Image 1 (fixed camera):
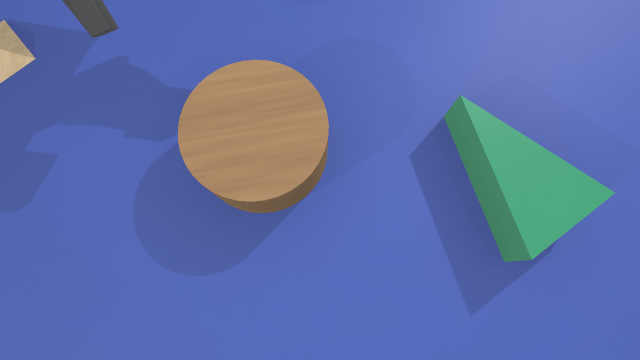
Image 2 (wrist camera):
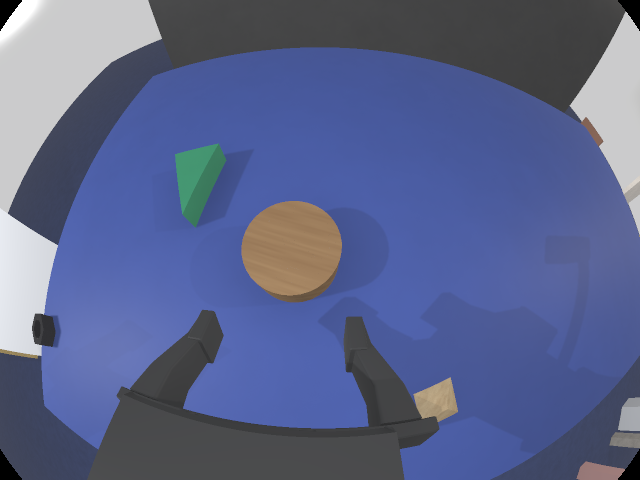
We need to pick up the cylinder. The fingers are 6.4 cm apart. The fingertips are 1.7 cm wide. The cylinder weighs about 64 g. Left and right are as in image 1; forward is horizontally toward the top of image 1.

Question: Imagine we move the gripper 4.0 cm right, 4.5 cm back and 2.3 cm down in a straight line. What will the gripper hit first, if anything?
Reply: The cylinder
